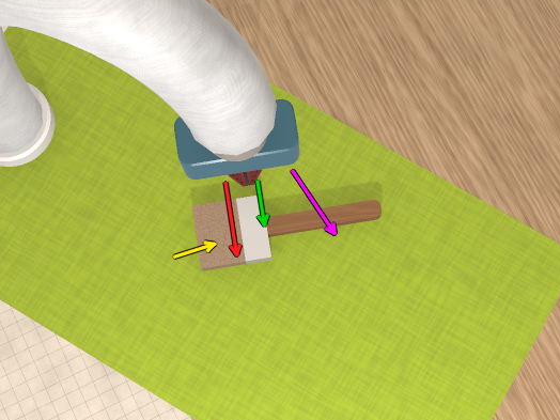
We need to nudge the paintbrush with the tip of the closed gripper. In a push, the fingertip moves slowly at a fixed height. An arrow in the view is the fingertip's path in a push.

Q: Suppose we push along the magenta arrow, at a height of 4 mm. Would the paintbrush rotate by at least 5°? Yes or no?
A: Yes
